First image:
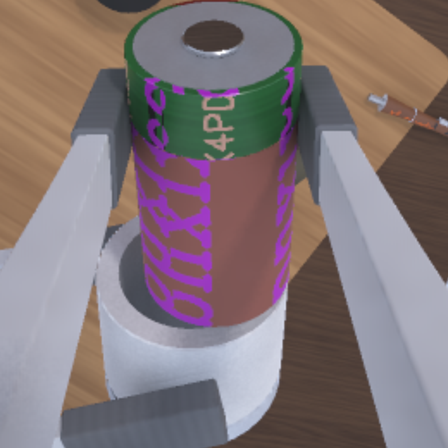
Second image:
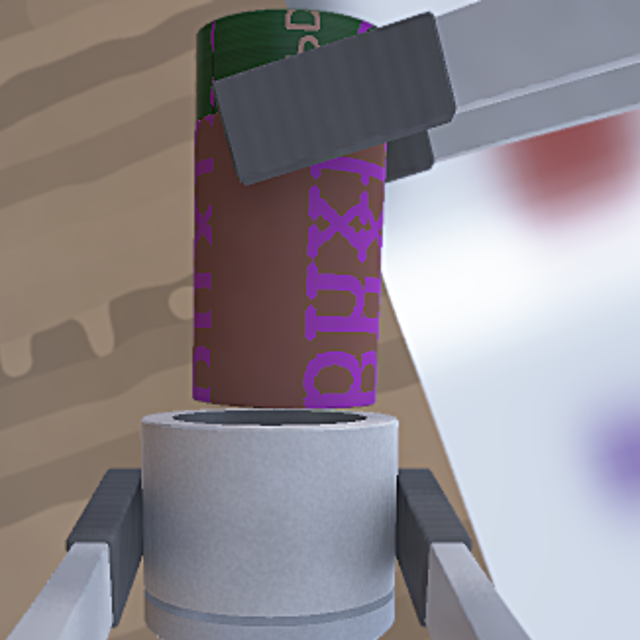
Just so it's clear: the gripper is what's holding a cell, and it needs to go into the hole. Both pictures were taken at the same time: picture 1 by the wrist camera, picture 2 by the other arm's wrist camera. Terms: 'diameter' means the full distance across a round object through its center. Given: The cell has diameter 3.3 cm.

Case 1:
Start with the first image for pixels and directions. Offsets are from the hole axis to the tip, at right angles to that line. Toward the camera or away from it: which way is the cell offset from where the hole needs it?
Toward
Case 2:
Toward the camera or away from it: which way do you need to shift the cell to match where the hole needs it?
Away
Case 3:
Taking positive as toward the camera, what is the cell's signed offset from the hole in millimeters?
+2.0 mm
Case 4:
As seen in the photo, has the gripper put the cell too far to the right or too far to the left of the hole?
It has put it too far to the right.
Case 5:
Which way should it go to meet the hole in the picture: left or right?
Left
